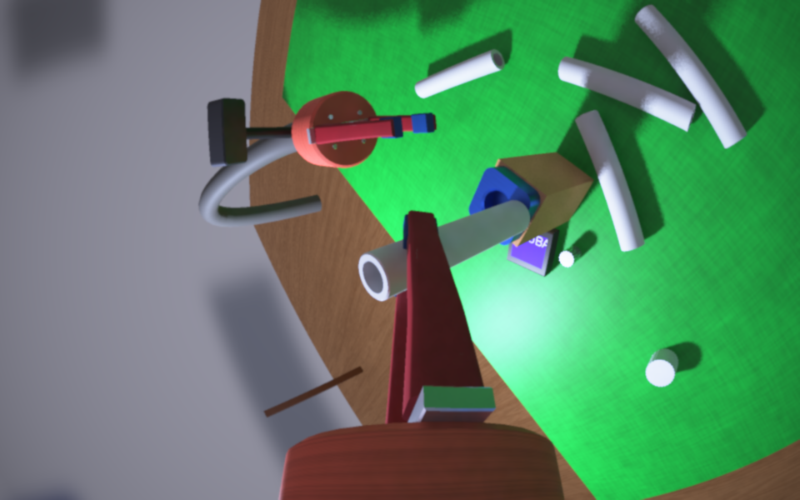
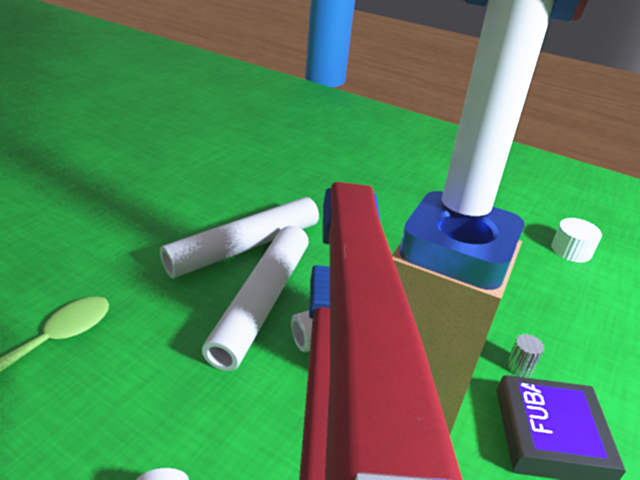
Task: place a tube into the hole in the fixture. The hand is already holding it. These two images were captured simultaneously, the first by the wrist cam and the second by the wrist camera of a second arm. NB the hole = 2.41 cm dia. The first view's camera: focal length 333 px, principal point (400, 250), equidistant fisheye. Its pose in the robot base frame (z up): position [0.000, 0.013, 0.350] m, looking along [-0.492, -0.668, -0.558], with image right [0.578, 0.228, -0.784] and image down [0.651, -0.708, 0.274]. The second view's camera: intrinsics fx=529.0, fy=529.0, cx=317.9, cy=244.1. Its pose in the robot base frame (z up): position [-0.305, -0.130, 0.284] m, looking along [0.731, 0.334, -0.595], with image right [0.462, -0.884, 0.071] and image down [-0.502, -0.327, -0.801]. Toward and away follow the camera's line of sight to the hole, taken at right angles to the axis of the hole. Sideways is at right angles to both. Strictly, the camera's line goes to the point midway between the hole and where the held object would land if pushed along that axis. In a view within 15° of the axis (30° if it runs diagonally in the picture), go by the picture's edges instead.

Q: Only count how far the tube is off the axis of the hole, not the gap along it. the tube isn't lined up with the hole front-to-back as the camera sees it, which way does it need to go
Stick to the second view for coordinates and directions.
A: forward, toward the camera
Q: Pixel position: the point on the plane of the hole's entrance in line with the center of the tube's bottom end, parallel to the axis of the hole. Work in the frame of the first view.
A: (516, 216)
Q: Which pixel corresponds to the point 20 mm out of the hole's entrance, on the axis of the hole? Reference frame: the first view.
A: (478, 212)
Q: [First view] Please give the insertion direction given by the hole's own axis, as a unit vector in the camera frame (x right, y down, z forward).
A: [0.78, -0.27, 0.56]
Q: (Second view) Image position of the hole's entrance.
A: (467, 226)
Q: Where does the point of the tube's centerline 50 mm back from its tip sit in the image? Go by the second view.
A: (494, 100)
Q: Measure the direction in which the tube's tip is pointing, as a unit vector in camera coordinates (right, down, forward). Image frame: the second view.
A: [-0.08, 0.82, 0.56]
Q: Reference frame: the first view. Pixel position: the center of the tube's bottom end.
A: (515, 216)
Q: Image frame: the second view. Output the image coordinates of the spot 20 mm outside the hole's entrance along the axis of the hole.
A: (478, 187)
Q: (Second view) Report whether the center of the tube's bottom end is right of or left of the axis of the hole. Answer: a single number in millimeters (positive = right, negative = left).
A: -3.2
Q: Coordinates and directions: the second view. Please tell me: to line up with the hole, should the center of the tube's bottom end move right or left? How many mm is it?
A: right, 3.2 mm
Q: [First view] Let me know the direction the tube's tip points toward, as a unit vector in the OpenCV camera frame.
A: [0.76, -0.29, 0.59]
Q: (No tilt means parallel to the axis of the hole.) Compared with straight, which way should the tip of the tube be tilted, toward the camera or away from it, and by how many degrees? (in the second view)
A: Away from the camera, 2°
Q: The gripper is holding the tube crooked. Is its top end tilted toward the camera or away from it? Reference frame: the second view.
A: away
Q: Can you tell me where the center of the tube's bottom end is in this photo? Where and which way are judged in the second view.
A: (466, 202)
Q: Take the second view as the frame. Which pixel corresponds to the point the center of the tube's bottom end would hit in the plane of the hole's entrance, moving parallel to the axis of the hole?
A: (465, 204)
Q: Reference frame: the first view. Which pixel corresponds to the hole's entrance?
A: (495, 206)
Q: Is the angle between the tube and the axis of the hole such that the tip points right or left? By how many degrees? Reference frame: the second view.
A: 0°
